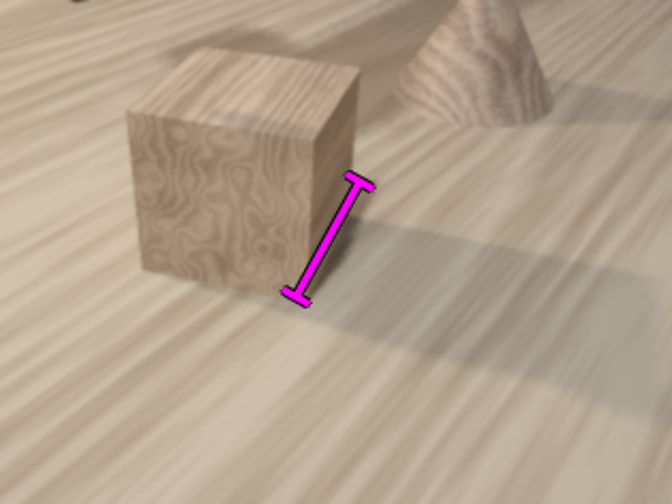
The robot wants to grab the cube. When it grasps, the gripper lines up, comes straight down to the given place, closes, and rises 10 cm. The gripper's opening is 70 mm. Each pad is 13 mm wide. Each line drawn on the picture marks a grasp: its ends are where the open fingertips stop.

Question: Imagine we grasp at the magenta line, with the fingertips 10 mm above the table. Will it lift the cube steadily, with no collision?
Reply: Yes
